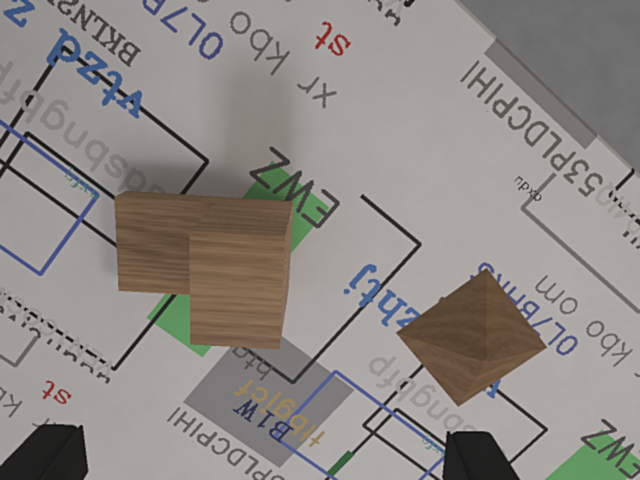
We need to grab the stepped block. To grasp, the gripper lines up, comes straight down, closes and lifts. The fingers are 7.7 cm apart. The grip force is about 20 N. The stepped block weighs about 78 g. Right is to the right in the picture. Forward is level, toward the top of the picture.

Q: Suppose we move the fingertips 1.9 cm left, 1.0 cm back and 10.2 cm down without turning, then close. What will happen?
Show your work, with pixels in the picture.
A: Open fingertips: (150, 305) and (338, 308)
Their height above the table: 4.8 cm
Way in: clear.
The fingers overlap it by 1.6 cm from their tips.
Width at the pads: 3.4 cm
Once gripped, the pads press on it head-on.
Weight: about 78 g
Center of mass: (227, 259), 1.6 cm horizontally from the middle of where it's gripped
The pads can hold that.
Answer: It's held firmly, and lifts cleanly.
